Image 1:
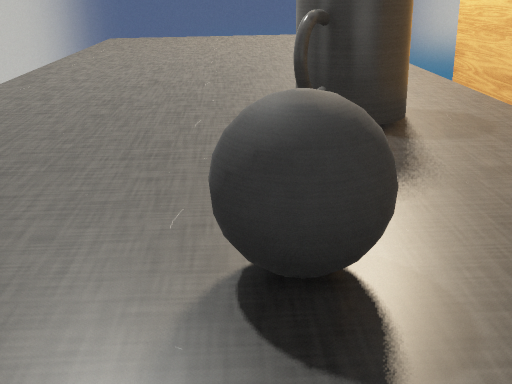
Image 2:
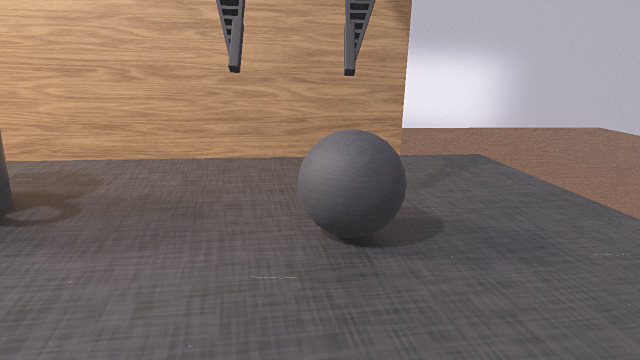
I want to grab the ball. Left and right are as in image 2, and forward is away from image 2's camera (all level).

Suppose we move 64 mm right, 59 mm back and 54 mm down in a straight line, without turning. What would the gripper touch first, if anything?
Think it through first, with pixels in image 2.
Path of the gripper's tip: (292, 71) to (389, 169)
Height above the table: 100 mm to 46 mm
After 85 mm, a finger hits the ball at (310, 149).
Answer: The ball
